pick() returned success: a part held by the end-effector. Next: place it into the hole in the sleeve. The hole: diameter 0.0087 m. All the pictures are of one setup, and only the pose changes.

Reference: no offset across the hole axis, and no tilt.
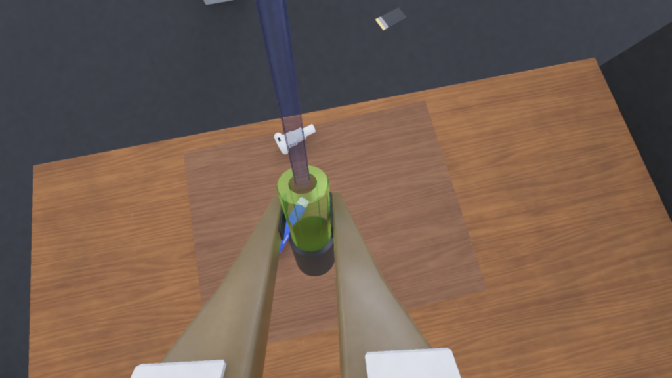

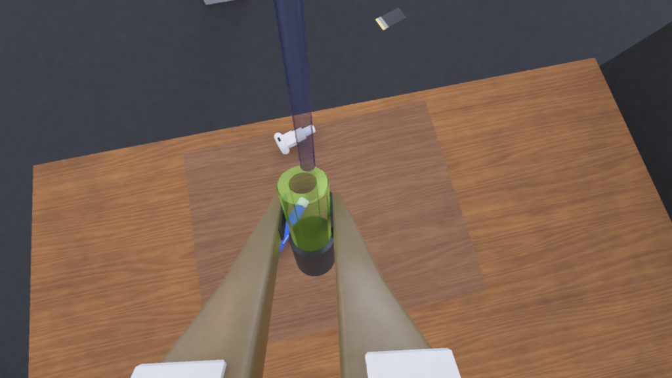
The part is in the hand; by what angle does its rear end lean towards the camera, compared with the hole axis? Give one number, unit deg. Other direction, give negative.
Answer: 6
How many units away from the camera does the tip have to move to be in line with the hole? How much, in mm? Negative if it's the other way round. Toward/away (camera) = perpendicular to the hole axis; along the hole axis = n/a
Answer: -4.3
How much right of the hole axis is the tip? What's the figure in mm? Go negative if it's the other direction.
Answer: 2.3
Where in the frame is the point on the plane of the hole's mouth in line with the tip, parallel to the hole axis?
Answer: (308, 171)
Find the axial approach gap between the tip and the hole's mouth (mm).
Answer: 2.7 mm

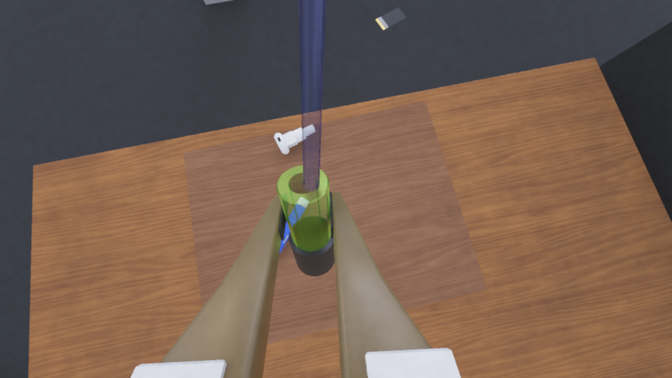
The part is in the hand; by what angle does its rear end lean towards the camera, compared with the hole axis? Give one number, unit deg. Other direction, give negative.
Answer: -9
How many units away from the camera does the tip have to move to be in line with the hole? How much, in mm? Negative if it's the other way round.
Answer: 2.6
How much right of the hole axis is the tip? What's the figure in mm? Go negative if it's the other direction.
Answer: 2.4
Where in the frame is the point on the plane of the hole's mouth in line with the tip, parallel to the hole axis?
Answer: (311, 187)
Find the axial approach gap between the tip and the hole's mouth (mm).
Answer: 0.9 mm

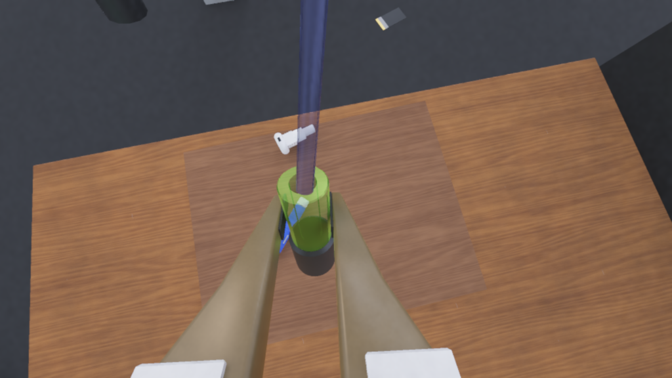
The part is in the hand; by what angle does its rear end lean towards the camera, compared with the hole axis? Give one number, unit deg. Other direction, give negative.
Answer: -14
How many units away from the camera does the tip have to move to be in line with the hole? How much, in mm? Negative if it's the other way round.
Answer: 6.8
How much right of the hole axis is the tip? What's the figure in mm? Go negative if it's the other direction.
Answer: 0.2
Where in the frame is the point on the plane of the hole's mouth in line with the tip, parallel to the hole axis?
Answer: (306, 200)
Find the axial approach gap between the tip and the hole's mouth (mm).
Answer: 4.5 mm

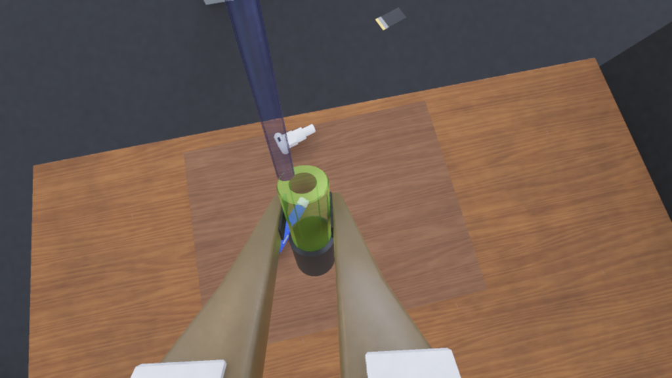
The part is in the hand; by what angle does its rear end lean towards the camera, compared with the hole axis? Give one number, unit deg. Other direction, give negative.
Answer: 0
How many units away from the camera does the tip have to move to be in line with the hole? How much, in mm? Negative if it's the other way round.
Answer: 3.1
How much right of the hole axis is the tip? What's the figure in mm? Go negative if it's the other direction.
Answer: -4.2
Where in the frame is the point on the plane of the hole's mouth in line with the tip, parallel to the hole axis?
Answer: (290, 193)
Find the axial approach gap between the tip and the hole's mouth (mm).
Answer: 8.0 mm

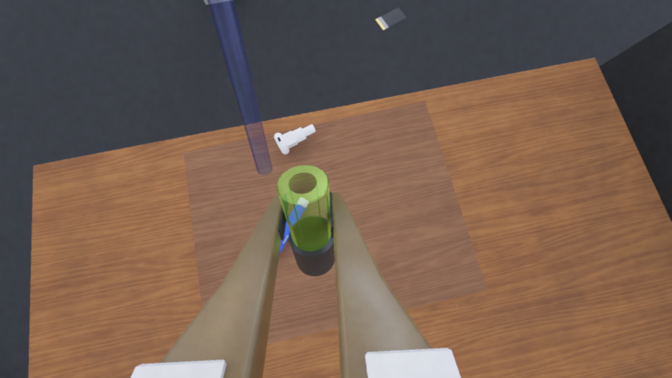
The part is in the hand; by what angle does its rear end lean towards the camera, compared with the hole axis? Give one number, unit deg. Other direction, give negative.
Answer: -6
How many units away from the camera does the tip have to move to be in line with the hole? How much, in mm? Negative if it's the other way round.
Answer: -8.7
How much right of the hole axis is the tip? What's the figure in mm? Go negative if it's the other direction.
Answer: -10.1
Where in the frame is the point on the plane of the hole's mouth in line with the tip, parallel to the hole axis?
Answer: (265, 171)
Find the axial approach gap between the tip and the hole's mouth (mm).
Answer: 0.4 mm

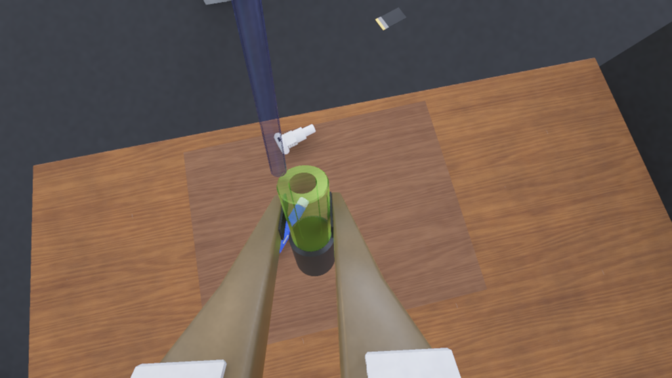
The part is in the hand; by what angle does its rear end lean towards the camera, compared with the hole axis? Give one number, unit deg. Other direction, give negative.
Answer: 1
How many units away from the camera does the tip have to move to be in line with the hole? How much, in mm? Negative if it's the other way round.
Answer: -3.9
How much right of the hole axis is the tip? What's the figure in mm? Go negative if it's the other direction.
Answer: -6.1
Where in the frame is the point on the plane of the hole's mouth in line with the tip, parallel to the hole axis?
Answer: (280, 178)
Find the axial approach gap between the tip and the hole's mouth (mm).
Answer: 3.0 mm

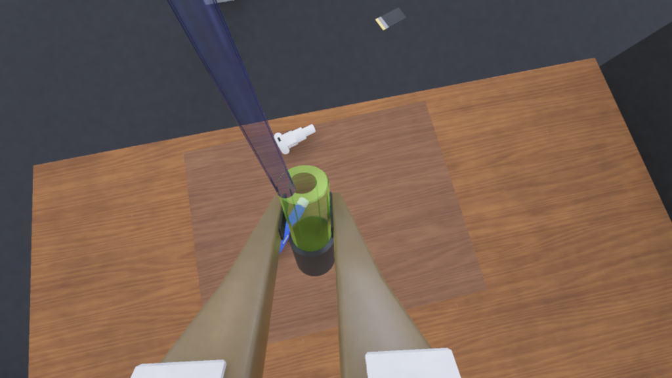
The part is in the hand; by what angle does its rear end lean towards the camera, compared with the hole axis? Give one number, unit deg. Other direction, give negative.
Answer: 7
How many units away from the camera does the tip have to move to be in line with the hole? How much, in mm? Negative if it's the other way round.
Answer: 7.7
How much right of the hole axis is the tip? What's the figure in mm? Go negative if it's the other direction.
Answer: -4.8
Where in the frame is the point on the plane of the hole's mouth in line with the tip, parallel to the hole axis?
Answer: (290, 206)
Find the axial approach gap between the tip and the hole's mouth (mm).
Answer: 7.0 mm
